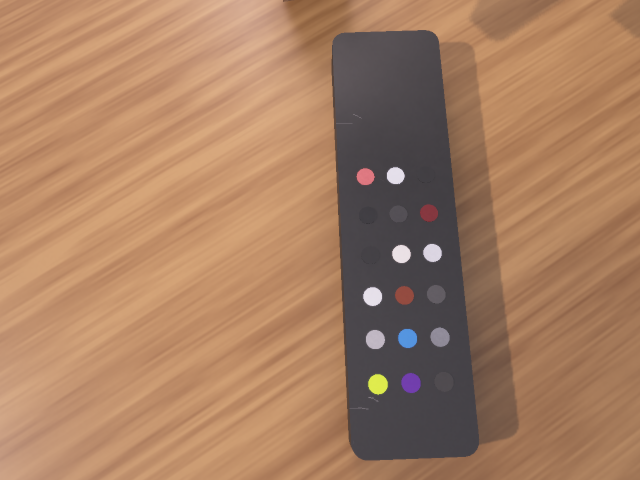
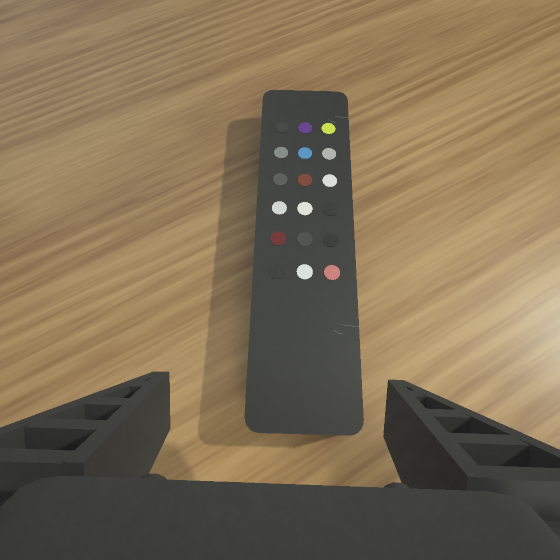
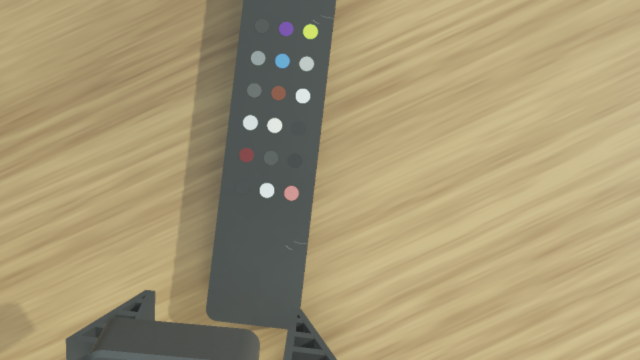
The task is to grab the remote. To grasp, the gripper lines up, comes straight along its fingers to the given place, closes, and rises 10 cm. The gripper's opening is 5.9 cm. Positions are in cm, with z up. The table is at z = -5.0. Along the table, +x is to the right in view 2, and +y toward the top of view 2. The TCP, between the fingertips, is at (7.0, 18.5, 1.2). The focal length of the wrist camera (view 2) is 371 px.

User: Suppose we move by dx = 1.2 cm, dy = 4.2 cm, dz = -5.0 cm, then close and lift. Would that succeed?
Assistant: Yes

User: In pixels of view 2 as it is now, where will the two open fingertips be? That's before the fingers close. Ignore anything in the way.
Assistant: (237, 307) and (371, 311)

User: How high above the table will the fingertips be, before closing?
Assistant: 1.1 cm

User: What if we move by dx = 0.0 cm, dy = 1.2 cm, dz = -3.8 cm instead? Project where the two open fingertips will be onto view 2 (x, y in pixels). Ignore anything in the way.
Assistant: (200, 372) and (354, 378)

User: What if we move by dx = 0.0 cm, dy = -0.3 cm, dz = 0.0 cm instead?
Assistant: (169, 410) and (386, 418)
